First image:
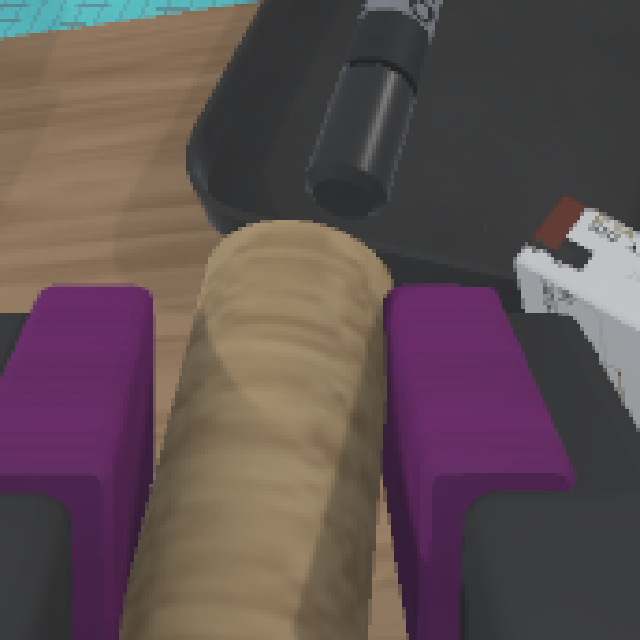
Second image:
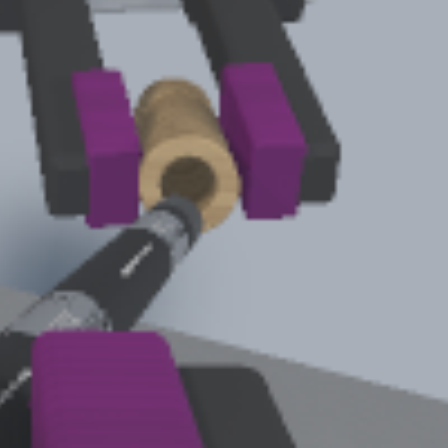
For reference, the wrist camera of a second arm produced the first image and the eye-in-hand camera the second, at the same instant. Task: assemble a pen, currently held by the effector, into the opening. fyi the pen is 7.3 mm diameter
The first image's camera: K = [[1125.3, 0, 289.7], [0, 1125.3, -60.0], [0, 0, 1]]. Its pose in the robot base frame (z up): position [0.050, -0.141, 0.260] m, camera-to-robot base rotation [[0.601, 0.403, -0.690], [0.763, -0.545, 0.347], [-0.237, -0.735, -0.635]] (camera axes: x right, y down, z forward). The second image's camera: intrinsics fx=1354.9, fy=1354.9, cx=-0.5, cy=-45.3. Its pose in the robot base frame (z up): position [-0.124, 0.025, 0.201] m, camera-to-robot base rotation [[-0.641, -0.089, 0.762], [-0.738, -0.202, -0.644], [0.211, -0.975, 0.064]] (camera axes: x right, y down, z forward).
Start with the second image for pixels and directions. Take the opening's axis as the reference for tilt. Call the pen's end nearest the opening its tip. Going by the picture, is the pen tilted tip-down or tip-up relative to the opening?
tip-down
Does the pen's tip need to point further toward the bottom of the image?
No
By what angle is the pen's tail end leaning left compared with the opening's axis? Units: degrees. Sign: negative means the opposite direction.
9
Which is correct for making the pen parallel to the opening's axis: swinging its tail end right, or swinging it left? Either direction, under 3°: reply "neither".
right
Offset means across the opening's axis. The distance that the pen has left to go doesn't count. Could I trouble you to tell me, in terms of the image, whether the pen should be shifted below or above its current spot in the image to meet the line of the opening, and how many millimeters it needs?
Above, 2.3 mm
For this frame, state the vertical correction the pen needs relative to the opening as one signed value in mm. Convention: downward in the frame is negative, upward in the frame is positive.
+2.3 mm
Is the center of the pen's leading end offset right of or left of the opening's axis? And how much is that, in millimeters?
2.2 mm left
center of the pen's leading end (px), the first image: [342, 199]
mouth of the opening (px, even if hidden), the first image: [299, 281]
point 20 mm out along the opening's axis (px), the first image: [328, 103]
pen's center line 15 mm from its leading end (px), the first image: [382, 69]
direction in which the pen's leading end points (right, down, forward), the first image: [-0.28, 0.65, -0.71]
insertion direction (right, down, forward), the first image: [-0.14, 0.55, -0.82]
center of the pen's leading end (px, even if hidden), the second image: [176, 222]
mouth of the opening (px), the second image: [189, 186]
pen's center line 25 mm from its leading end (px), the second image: [152, 247]
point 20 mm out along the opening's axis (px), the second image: [197, 223]
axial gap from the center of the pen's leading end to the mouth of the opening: 10.8 mm
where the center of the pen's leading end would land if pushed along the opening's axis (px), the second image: [173, 201]
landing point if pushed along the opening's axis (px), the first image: [328, 304]
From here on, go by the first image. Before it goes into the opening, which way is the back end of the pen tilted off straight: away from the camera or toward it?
The back end is tilted 9° toward the camera.
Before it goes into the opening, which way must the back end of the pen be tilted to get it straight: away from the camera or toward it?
The back end must be tilted 9° away from the camera.
